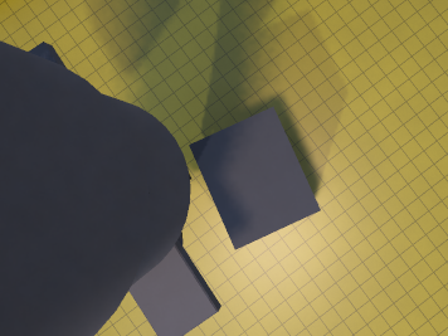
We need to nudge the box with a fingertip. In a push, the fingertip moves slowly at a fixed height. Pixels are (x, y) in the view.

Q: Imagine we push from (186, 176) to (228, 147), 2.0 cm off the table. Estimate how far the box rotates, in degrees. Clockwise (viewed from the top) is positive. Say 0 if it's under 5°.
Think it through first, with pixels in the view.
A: In the view, it goes mostly right.
The center of mass is at (258, 175).
The push's line passes above the center of mass.
Pushing right, above the center of mass, turns it clockwise.
Answer: 21
